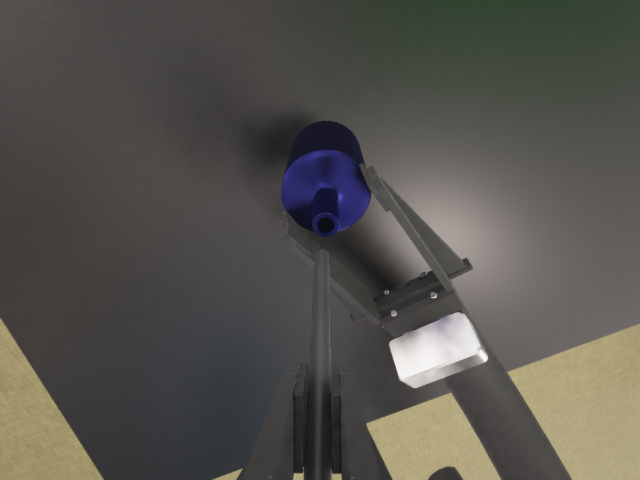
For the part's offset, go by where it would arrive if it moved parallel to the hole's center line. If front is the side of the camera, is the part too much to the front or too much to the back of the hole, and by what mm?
Too much to the back, 17 mm.

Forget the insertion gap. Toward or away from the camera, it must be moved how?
Toward the camera

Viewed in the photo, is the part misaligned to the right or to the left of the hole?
Left

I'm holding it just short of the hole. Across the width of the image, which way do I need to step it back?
To the right.
